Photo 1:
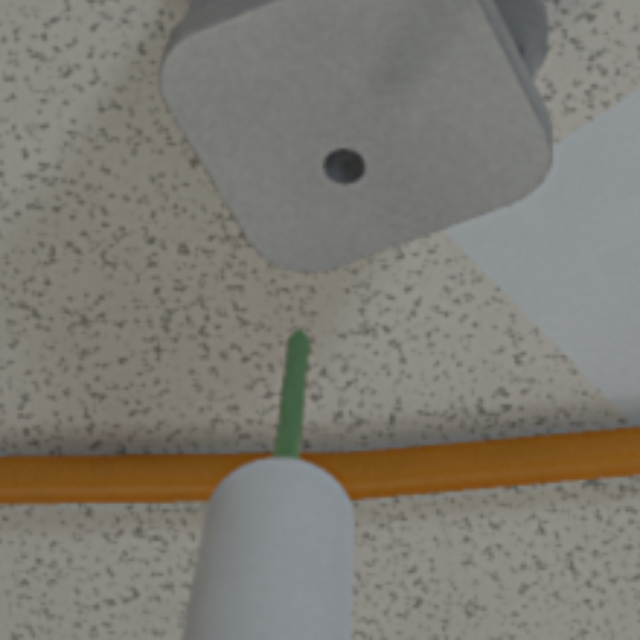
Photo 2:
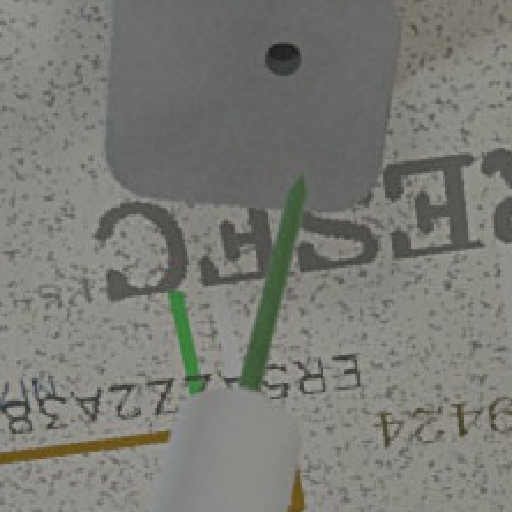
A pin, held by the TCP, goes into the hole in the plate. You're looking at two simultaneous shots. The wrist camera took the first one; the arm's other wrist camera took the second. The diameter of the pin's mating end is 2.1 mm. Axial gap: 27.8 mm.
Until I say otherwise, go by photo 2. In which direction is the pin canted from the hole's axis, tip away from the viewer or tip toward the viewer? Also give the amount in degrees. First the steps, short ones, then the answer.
Tip at (302, 175)
30 mm back along its center line: (250, 383)
If it were straight, that would be at (313, 335)
The difference has a component of 51.4 px away from the viewer
At about 9.58 px/mm, that's 51.4 / 9.58 = 5.4 mm
Its rear end leans asin(5.4 / 30) = 10° that way, so its tip points toward the viewer
Answer: 10 degrees toward

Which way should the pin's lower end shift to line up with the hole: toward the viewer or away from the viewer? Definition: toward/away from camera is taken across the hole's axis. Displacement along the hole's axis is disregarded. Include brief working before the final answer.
Photo 2: tip at (302, 175), hole at (283, 59)
Photo 1: tip at (299, 329), hole at (344, 166)
Let g be the gap along the axis, d the offset away from photo 2's camera, and s the offset to the right in photo 2
s ≈ 1.3 mm
In photo 2 it looks 12.2 mm out along the axis: 0.39 g + 0.92 d - 0.01 s = 12.2
In photo 1 it looks 15.1 mm out along the axis: 0.55 g - 0.62 d + 0.56 s = 15.1
Solving: g = 27.8 mm, d = 1.5 mm
Answer: Toward

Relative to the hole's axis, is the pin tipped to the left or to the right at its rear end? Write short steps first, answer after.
Tip at (302, 175)
30 mm back along its center line: (250, 383)
If it were straight, that would be at (313, 335)
The difference has a component of 67.3 px to the left
At about 11.48 px/mm, that's 67.3 / 11.48 = 5.9 mm
Its rear end leans asin(5.9 / 30) = 11° that way, so its tip points to the right
Answer: Left
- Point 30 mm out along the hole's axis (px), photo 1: (318, 349)
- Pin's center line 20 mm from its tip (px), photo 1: (289, 428)
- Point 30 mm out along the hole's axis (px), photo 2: (289, 173)
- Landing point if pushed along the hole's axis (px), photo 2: (294, 70)
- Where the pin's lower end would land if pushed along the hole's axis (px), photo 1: (326, 161)
